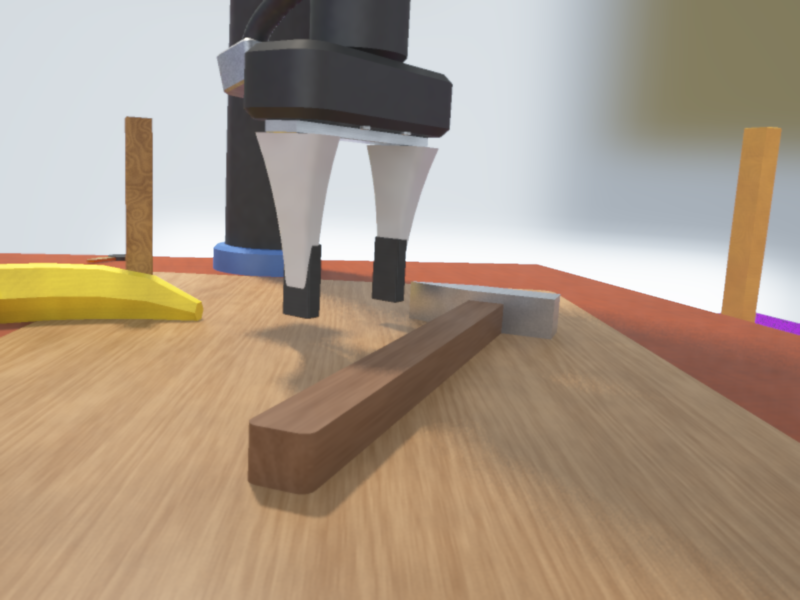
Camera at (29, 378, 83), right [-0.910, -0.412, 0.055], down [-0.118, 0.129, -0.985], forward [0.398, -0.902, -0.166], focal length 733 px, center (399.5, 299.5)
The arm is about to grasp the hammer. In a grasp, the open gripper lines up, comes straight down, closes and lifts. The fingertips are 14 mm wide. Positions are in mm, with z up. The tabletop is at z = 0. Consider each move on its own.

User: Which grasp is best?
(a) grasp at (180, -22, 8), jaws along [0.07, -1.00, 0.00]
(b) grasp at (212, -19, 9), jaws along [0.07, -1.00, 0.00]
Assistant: (a)
